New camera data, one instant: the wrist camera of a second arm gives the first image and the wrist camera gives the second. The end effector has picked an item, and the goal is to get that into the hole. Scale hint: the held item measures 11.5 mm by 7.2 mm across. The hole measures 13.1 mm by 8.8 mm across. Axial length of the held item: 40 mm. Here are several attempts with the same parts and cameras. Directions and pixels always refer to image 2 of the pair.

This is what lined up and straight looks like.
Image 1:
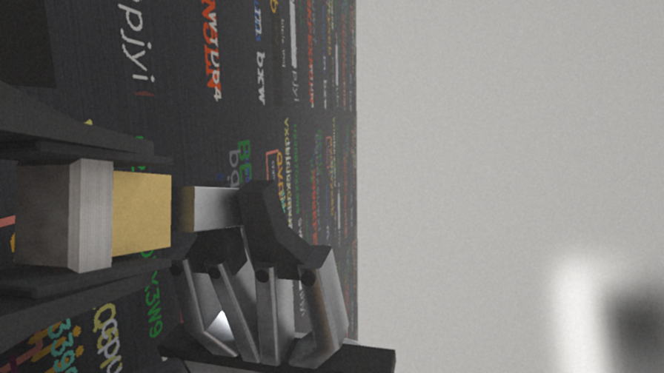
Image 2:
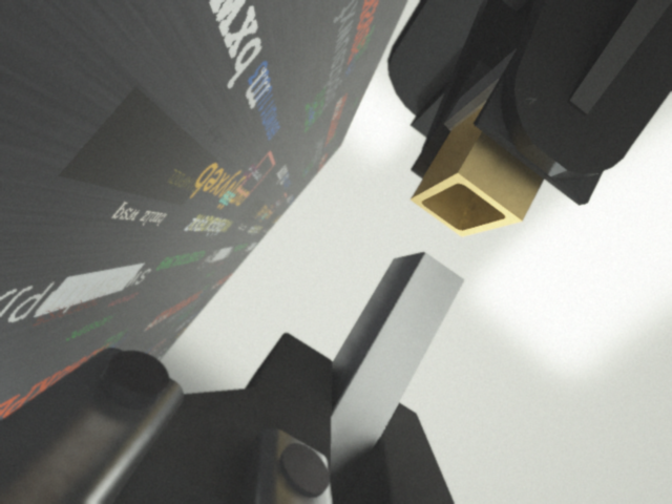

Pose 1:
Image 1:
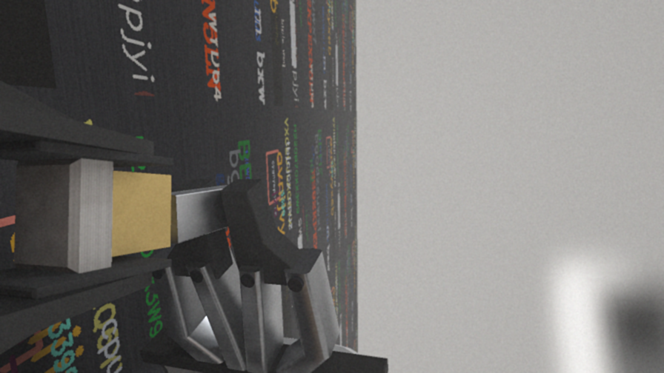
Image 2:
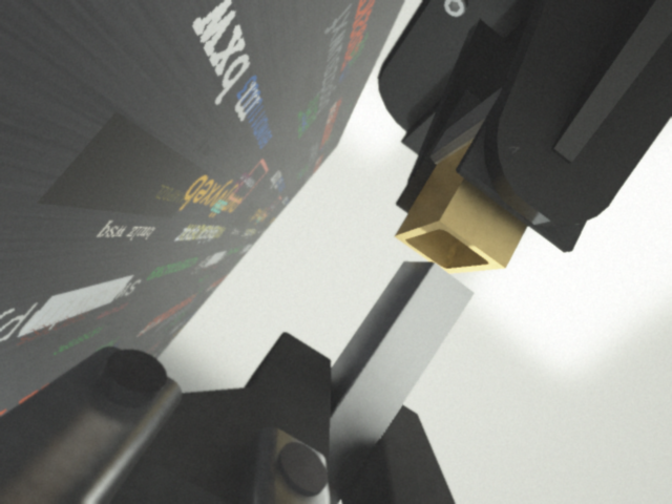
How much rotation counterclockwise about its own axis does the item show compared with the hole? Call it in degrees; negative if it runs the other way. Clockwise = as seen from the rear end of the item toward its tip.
+1

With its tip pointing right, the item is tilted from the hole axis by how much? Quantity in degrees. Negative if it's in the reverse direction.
+4

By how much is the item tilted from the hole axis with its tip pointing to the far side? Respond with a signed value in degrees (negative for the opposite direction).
-5

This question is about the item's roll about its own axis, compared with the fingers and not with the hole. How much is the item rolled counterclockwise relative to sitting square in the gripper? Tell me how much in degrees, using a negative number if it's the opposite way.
0

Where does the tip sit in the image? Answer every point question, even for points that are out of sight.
(436, 275)

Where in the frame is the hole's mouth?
(443, 250)

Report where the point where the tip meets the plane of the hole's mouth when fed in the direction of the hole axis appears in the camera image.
(451, 249)

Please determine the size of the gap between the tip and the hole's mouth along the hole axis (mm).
5 mm

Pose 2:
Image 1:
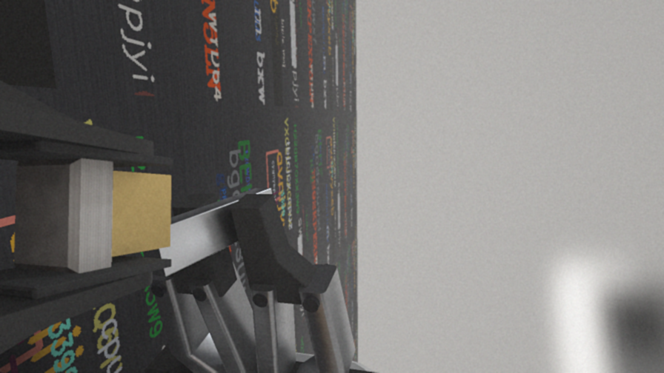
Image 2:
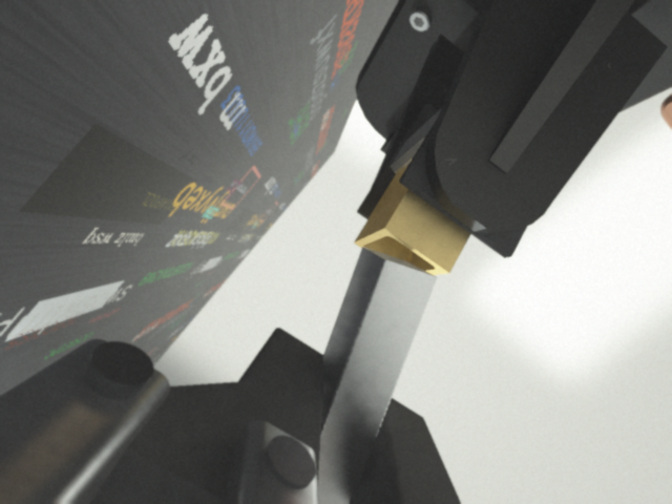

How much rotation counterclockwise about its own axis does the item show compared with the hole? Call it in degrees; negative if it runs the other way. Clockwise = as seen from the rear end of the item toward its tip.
-2

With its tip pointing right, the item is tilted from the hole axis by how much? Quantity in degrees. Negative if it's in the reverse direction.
-10

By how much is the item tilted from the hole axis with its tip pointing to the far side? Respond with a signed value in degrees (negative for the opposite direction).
-19

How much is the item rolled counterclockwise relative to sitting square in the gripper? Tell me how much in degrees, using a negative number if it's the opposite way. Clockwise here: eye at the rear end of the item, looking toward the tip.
-4

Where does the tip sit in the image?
(396, 260)

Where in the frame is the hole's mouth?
(396, 256)

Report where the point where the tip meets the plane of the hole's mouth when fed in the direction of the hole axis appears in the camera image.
(409, 238)

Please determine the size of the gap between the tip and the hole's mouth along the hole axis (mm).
4 mm

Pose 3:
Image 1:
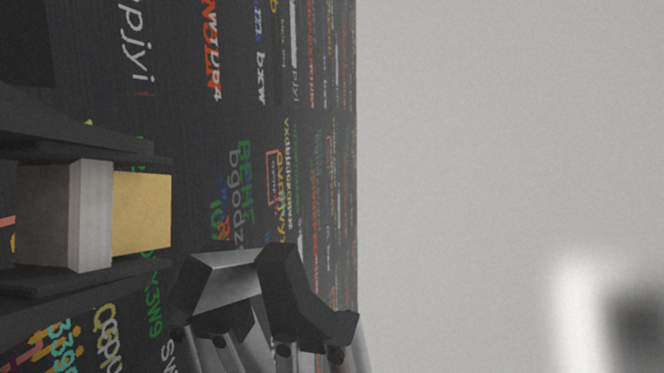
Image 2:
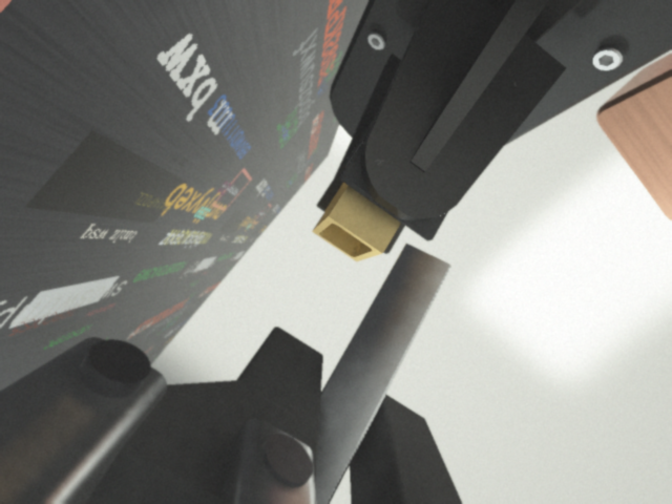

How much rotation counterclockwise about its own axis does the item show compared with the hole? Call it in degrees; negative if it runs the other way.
+23

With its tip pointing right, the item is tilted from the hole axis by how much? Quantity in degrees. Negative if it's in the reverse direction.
0

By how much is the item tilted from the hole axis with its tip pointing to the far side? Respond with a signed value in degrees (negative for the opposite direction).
+5

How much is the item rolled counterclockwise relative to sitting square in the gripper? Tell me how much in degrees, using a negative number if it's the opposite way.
+23

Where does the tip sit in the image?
(423, 268)

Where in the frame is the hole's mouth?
(343, 241)

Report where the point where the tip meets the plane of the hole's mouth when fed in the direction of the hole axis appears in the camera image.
(425, 264)

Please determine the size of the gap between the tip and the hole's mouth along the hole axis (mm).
1 mm

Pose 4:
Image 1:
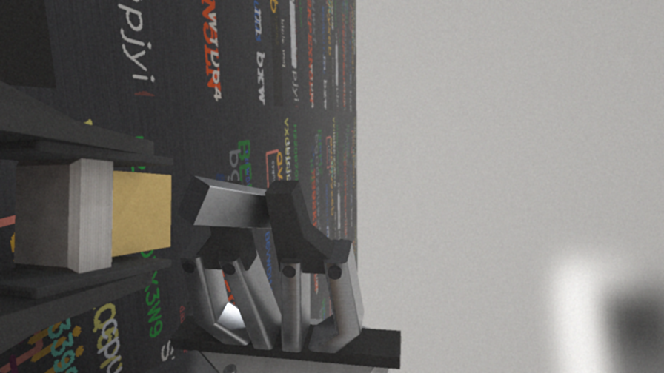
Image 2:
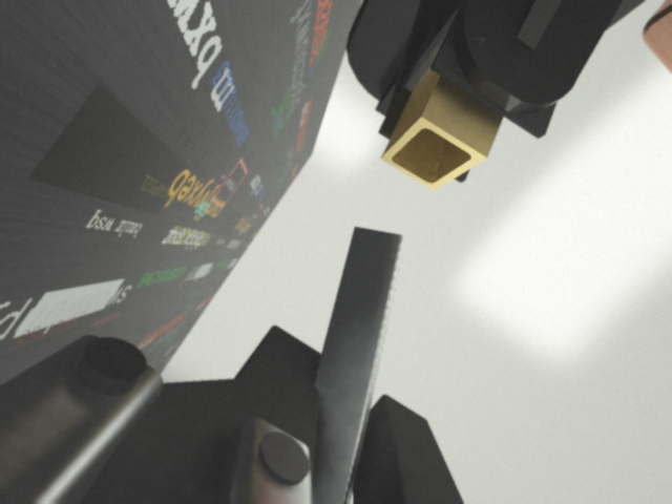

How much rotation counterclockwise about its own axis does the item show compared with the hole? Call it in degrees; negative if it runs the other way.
+25

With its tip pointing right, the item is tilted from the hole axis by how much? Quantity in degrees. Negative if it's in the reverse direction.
-10

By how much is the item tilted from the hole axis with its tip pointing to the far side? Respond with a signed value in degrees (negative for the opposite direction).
+3

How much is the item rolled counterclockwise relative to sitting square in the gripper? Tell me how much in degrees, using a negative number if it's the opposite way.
+26

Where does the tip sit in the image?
(379, 245)

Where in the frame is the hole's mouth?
(428, 158)

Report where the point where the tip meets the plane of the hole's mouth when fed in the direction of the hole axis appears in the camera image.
(417, 161)

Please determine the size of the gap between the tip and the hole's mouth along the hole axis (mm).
16 mm
